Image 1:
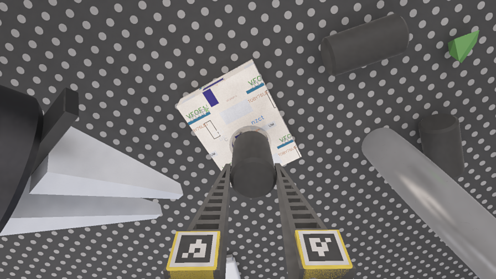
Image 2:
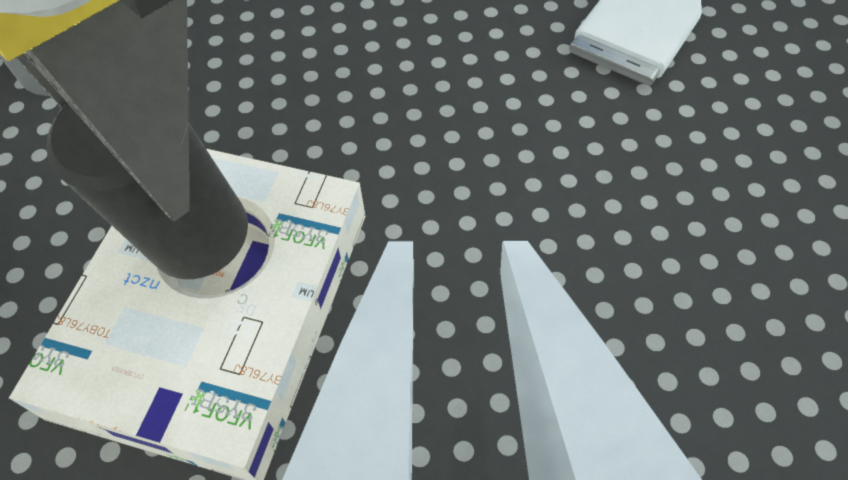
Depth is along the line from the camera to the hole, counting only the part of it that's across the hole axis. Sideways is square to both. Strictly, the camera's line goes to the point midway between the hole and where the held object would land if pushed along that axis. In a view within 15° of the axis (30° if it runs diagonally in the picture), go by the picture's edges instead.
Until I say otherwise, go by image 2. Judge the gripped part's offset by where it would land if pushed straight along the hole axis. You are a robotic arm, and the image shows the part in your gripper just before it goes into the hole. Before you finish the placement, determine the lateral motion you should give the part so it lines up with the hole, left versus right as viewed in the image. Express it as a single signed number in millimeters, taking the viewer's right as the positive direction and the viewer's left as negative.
+2 mm
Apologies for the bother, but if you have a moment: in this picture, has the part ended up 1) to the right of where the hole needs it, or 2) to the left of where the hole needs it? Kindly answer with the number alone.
2
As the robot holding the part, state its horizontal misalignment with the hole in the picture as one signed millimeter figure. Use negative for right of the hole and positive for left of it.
+2 mm
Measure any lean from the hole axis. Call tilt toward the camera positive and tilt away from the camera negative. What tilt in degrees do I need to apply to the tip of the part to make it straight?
+4°
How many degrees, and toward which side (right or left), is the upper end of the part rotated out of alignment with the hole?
6° to the left
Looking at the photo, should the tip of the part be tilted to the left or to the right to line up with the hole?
To the left.
